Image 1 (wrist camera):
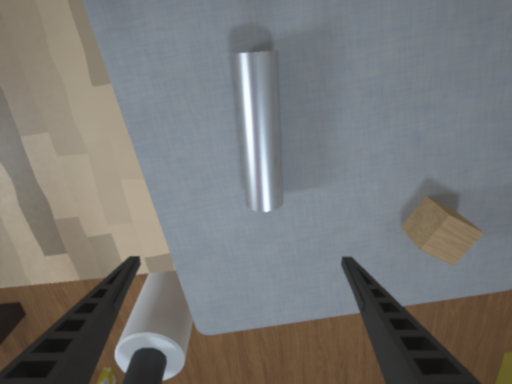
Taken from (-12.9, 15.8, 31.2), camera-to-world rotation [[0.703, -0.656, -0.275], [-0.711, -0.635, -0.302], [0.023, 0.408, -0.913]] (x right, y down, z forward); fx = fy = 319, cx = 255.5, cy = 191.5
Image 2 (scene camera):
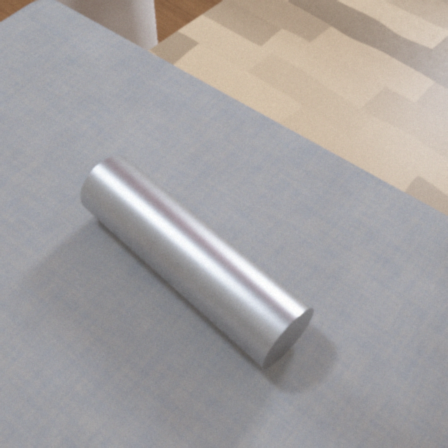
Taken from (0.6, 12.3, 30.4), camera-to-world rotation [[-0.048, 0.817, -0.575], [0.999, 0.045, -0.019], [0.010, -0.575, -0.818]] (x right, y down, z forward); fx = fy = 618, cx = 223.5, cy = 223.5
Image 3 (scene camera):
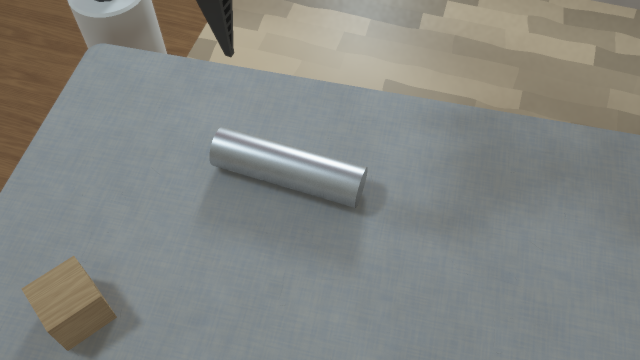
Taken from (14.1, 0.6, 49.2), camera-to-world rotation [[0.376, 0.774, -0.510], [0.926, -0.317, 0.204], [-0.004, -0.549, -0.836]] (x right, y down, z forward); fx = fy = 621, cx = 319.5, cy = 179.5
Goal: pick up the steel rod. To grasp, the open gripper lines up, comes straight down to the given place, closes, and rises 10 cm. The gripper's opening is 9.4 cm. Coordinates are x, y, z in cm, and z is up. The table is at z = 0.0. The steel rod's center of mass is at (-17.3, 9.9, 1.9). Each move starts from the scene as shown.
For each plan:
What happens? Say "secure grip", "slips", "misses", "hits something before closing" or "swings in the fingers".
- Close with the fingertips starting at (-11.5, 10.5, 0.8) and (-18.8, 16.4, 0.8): swings in the fingers
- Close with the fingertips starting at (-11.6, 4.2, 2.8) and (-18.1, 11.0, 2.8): hits something before closing
